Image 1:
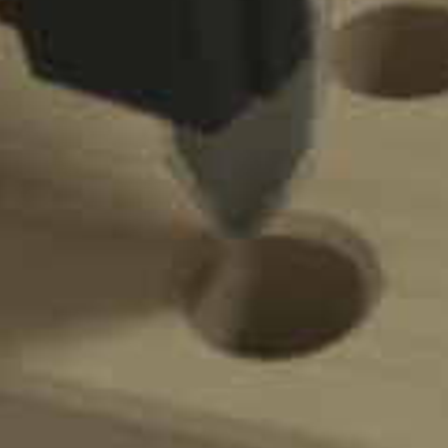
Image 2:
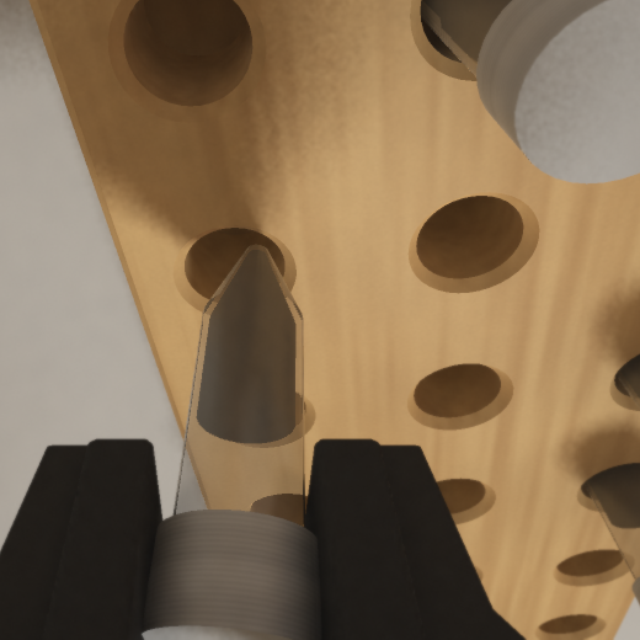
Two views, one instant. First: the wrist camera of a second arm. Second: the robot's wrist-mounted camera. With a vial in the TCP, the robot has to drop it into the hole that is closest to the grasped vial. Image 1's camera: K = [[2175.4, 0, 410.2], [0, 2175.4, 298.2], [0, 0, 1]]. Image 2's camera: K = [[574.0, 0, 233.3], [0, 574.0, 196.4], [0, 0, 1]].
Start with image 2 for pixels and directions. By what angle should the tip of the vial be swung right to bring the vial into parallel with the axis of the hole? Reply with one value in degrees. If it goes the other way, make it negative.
-4.9

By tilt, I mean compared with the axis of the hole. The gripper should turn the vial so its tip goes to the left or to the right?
So the tip goes to the left.

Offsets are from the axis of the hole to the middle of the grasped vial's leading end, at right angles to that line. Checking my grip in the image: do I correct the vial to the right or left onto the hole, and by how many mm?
Left, 3.6 mm

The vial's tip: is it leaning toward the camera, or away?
toward

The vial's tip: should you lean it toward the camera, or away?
away

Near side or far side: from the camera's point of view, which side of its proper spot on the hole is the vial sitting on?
Near side

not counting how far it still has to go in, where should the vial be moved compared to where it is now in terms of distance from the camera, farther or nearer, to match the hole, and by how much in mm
farther, 5.3 mm
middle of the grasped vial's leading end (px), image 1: (238, 232)
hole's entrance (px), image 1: (273, 282)
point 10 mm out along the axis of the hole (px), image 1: (265, 195)
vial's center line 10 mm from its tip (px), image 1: (241, 157)
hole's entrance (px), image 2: (234, 275)
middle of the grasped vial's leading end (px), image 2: (257, 252)
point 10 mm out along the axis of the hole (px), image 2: (234, 321)
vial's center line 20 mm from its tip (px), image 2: (249, 371)
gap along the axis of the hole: 1.0 mm
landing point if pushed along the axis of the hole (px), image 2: (257, 248)
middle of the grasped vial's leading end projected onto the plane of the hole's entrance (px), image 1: (239, 240)

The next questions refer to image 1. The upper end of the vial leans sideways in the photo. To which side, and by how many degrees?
Right, 4.9°

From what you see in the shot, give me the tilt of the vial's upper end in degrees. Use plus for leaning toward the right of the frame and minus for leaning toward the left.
4.9°
